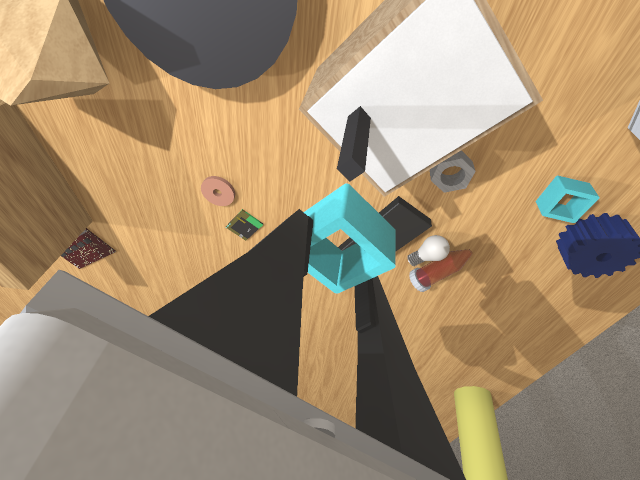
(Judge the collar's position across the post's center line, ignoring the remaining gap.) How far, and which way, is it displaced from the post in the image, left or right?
0.7 mm right
